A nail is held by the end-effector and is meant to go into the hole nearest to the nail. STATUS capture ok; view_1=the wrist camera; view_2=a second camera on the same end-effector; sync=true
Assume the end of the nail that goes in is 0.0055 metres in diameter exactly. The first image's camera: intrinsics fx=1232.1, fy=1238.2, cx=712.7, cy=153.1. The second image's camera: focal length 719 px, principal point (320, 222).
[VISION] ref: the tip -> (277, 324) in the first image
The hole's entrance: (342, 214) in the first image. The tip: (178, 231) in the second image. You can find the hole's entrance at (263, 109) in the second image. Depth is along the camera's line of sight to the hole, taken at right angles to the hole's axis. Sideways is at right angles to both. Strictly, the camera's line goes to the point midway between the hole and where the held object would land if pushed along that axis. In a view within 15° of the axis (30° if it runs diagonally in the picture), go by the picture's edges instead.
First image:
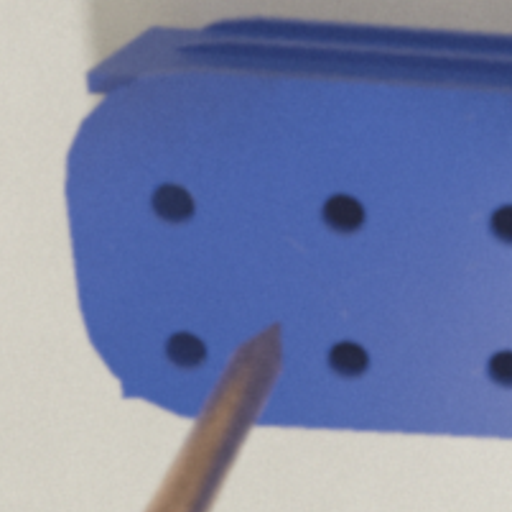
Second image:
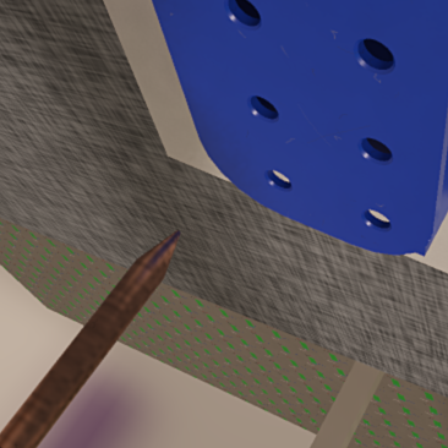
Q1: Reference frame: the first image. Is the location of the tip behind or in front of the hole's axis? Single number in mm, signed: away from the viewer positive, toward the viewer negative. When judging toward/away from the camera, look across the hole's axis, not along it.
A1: 0.7

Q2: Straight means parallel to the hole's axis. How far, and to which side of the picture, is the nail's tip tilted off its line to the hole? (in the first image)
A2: 2° to the left

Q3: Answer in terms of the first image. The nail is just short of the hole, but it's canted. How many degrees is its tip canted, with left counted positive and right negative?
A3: +2°

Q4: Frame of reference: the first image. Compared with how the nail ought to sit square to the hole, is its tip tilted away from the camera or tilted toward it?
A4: Away from the camera

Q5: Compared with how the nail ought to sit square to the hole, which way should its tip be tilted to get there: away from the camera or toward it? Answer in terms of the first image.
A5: Toward it
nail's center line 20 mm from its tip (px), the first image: (226, 421)
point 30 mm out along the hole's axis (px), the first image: (277, 322)
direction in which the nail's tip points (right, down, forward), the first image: [-0.07, -0.37, 0.93]
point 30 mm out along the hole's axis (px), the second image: (173, 232)
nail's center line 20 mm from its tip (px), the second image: (105, 326)
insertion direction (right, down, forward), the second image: [0.47, -0.77, 0.44]
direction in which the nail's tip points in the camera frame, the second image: [0.48, -0.74, 0.47]
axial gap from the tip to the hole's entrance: 29.4 mm
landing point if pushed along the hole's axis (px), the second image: (266, 111)
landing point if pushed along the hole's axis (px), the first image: (340, 218)
